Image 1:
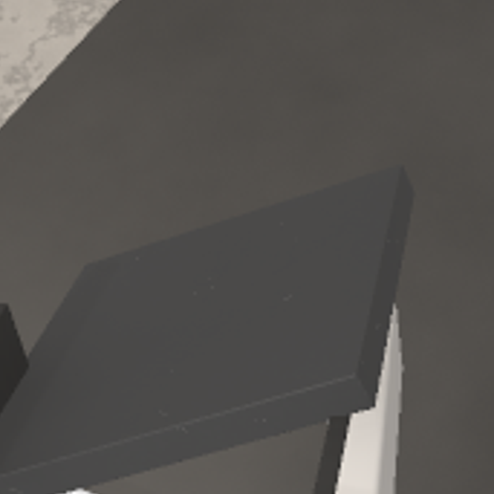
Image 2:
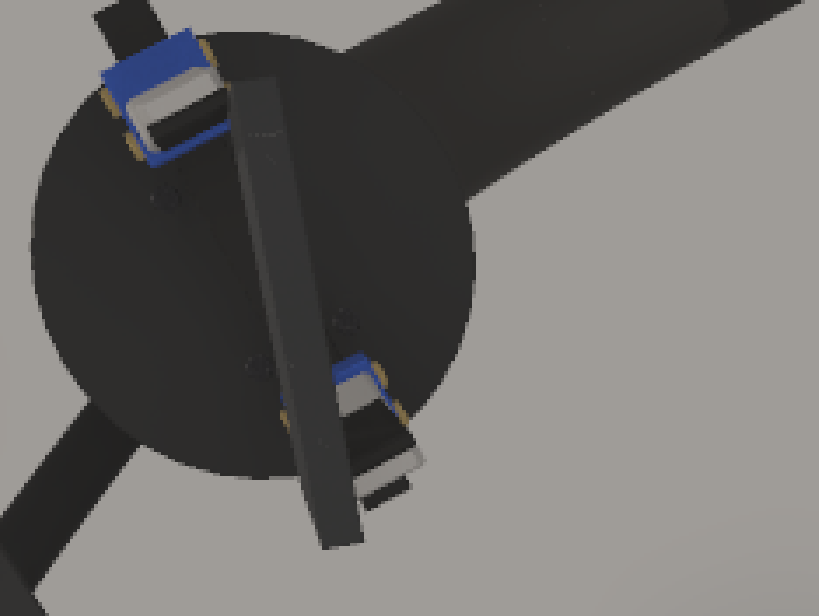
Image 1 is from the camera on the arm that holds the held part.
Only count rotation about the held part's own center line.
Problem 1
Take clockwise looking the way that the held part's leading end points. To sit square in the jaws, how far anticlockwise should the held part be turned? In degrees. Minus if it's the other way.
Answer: -18

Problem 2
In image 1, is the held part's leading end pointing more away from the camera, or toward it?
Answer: away

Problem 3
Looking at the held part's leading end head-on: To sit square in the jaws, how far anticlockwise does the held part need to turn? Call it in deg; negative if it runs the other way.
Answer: +18
